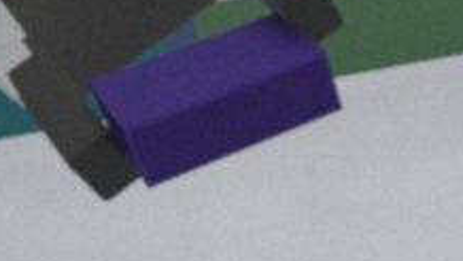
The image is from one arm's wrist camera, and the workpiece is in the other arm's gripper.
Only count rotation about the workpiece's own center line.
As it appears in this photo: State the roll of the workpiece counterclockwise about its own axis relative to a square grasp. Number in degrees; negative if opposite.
-17
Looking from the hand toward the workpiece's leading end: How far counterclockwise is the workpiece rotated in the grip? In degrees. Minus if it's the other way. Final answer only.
17
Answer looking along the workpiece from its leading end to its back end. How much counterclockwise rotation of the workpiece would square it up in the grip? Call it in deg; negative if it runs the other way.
17
